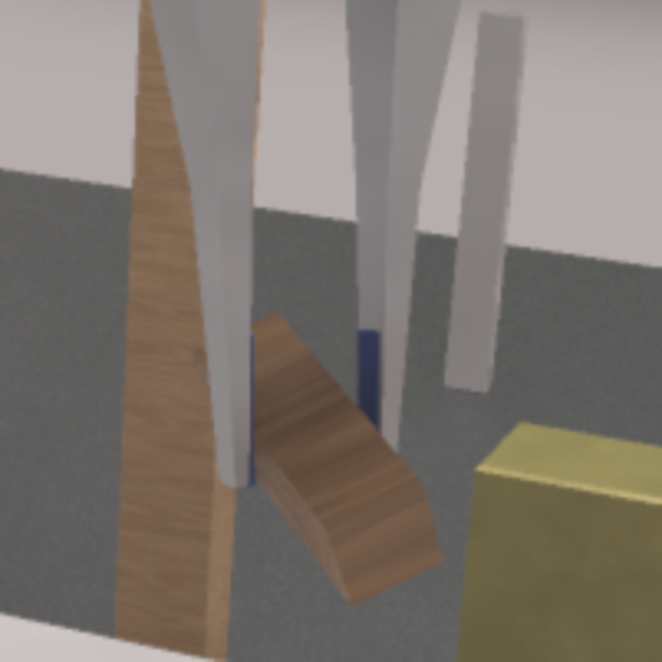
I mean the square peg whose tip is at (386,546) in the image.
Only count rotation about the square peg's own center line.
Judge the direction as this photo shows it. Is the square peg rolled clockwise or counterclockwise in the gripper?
Counterclockwise

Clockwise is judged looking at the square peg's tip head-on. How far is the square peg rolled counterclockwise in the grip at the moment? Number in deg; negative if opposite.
25

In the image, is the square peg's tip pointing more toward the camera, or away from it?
Toward
